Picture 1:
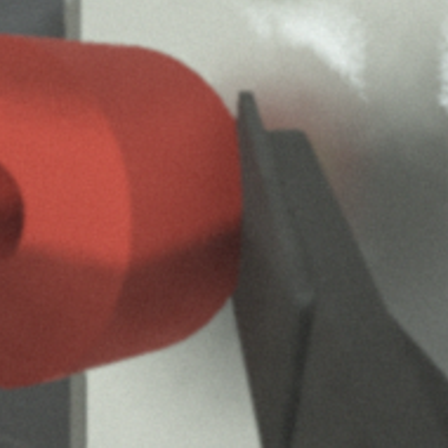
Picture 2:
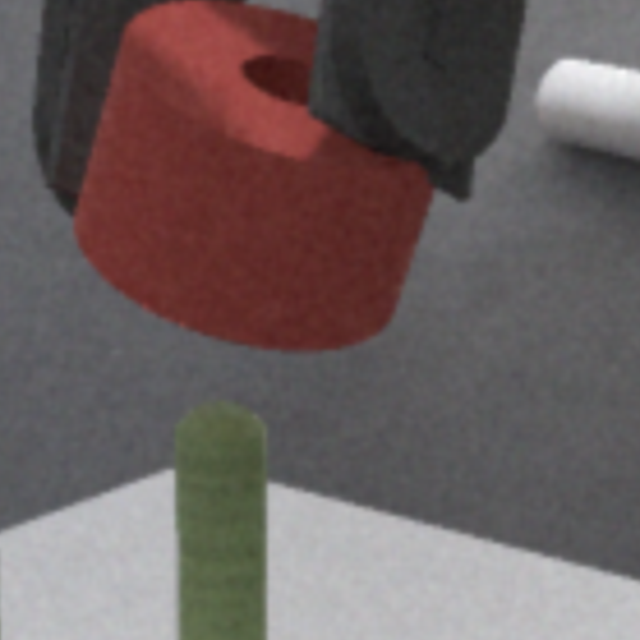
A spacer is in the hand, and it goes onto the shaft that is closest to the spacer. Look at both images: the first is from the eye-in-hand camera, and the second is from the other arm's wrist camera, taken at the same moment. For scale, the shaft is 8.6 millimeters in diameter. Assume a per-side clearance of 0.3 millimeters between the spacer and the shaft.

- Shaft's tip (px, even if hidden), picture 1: (196, 208)
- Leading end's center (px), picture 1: (120, 200)
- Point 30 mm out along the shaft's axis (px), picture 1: (114, 236)
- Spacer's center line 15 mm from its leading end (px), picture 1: (15, 209)
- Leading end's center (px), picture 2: (236, 262)
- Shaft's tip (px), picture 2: (220, 409)
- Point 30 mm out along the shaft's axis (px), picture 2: (217, 95)
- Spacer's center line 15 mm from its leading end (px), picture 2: (279, 119)
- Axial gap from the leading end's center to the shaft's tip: 15 mm
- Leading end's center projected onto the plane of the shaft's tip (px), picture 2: (237, 422)
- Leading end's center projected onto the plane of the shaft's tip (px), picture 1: (161, 190)
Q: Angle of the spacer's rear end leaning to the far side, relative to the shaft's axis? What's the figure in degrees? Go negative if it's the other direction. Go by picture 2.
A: -13.6
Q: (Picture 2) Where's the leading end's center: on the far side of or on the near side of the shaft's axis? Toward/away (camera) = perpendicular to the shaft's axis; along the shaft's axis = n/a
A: Near side
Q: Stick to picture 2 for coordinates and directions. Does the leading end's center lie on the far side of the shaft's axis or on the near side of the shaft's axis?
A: Near side
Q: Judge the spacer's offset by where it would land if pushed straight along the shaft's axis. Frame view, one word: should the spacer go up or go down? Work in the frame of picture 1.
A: down
